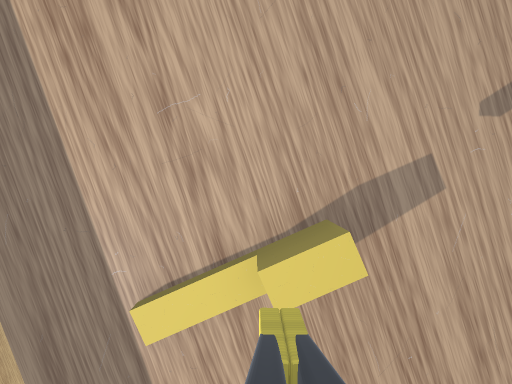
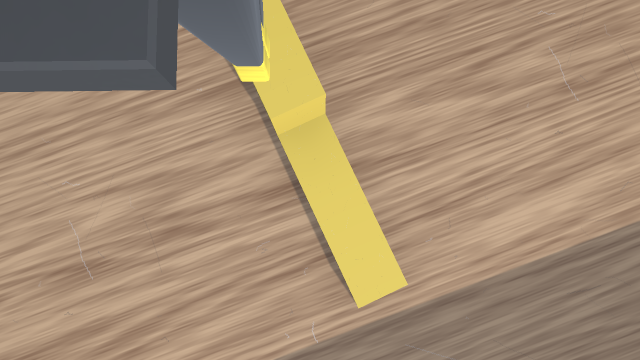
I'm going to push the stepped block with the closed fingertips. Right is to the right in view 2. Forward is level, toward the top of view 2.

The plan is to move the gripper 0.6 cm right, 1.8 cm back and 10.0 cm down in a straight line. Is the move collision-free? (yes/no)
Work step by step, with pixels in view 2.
Path of the gripper's tip: (255, 60) to (290, 160)
Height above the table: 10.0 cm to 0.0 cm
After 5.4 cm, a finger hits the stepped block at (288, 110).
Answer: no
